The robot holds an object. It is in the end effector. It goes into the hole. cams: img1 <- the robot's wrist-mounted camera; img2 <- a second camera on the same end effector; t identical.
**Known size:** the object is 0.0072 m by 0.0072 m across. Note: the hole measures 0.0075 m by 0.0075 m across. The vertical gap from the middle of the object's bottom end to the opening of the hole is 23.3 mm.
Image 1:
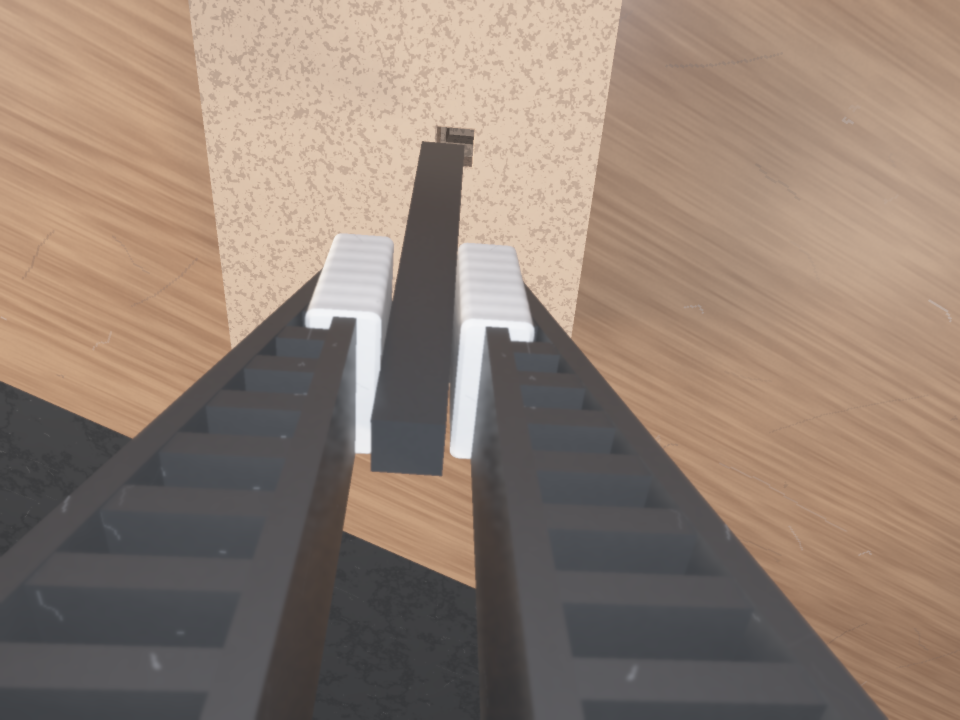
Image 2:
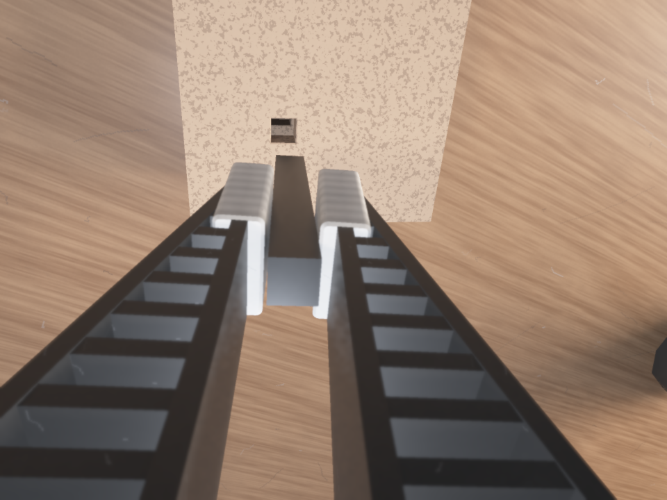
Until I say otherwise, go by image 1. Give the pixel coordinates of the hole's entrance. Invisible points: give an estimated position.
(454, 147)
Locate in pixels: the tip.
(442, 163)
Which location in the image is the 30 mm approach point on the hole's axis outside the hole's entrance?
(435, 192)
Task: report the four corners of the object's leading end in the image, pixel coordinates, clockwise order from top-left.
(421, 141), (464, 144), (461, 184), (420, 181)
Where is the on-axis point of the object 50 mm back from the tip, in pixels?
(420, 340)
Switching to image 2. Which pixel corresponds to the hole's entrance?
(283, 130)
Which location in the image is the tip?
(289, 169)
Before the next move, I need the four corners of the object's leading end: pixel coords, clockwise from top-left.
(275, 154), (303, 156), (302, 183), (274, 182)
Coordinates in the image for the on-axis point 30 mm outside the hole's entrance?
(292, 167)
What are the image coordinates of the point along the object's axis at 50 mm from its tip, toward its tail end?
(292, 236)
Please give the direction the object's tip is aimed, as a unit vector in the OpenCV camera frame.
[-0.09, -0.38, 0.92]
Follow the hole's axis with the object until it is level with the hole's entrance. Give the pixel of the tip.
(283, 140)
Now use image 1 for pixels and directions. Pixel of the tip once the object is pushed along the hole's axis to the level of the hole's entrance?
(455, 131)
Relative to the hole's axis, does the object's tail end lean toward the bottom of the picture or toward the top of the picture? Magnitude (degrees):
down, 8°
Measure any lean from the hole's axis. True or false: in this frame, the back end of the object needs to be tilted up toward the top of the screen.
True
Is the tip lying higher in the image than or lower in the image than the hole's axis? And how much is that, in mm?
higher, 3 mm
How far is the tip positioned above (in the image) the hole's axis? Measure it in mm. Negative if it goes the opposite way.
3
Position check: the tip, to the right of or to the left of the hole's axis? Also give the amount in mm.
0 mm
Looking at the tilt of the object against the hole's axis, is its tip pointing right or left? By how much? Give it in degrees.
left, 4°
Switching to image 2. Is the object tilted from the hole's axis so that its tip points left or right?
right
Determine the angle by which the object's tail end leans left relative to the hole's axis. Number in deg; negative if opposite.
2
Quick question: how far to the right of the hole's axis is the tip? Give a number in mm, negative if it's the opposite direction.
-1
